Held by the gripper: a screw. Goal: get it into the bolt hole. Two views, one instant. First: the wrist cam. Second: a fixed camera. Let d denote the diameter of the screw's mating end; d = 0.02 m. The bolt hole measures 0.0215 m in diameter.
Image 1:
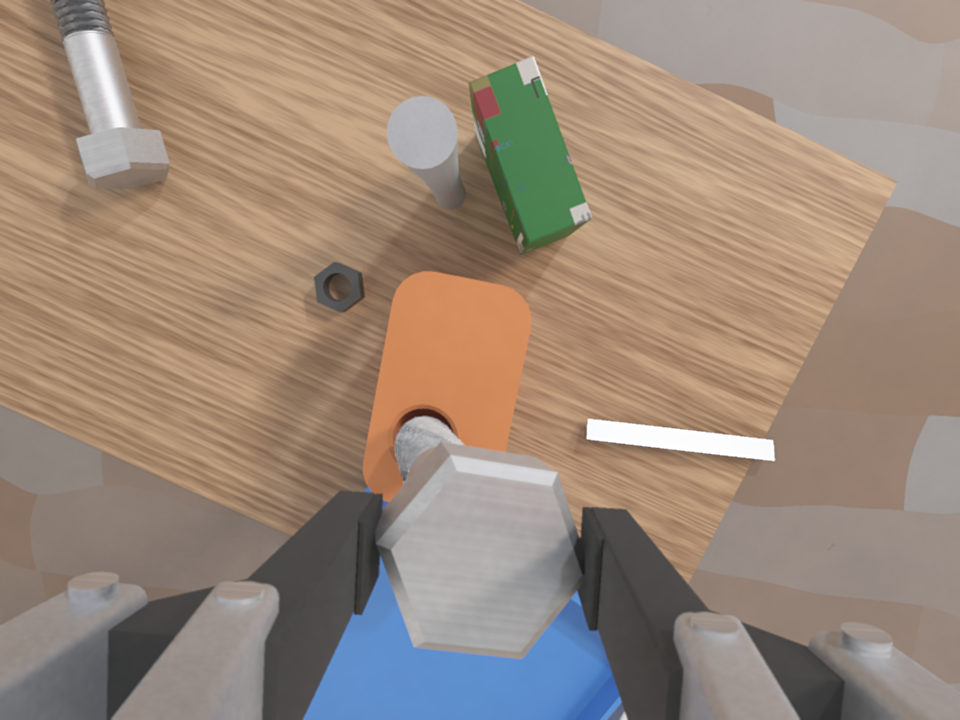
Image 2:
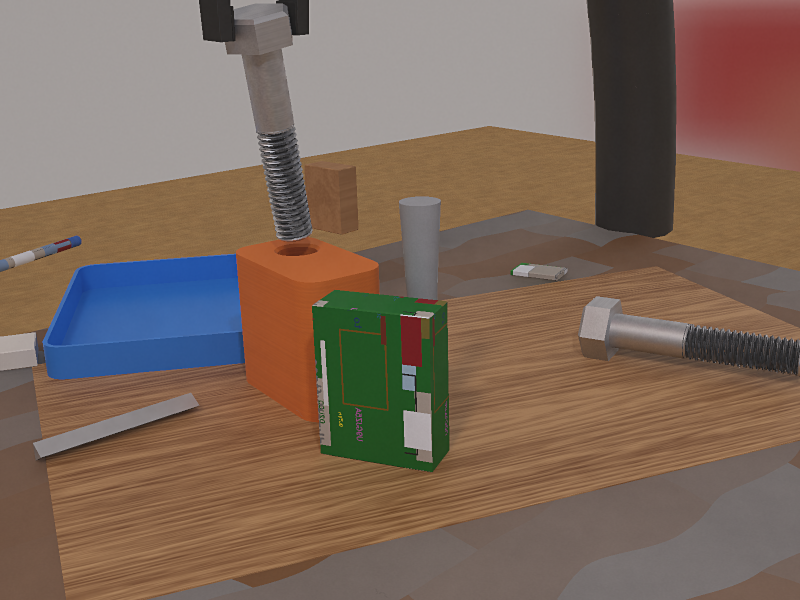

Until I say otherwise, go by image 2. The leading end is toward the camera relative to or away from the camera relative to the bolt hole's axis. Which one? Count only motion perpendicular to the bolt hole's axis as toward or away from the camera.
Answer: toward
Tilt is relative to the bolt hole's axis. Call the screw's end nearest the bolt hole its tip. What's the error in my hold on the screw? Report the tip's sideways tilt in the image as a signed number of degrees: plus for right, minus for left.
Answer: 6°
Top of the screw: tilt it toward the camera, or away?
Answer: Away
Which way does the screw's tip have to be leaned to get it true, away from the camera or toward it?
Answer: Toward
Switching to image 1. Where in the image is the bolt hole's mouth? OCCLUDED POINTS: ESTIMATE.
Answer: (422, 439)
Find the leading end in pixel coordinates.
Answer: (423, 445)
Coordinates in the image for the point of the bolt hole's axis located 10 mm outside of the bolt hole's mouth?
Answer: (419, 446)
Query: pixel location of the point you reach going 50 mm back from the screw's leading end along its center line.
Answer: (440, 475)
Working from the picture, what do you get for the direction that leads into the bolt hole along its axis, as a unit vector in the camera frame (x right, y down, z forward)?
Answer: [0.02, -0.10, 0.99]
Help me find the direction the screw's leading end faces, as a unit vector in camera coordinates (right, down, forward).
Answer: [-0.17, -0.03, 0.98]
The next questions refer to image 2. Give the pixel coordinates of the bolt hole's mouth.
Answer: (297, 249)
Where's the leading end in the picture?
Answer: (294, 234)
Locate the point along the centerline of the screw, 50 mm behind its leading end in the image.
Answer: (278, 145)
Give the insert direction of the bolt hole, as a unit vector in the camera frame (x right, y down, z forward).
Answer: [0.03, 0.95, 0.32]
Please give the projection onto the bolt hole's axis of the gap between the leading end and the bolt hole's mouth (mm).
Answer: 9 mm
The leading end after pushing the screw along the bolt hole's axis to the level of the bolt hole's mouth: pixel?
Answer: (295, 250)
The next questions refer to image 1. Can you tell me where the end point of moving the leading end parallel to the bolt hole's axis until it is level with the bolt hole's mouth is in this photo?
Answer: (426, 439)
